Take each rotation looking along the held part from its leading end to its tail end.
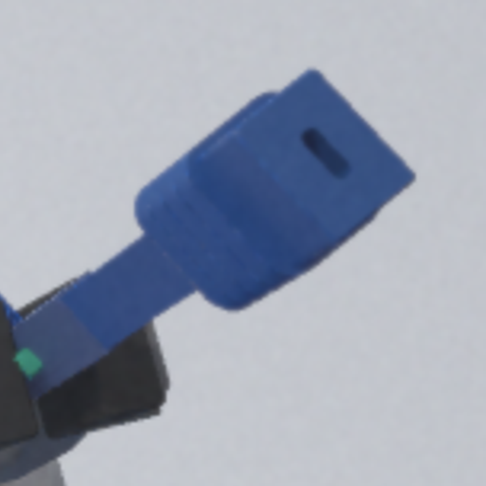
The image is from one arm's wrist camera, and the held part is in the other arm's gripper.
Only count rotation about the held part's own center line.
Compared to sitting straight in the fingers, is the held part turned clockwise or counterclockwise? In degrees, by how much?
25° counterclockwise
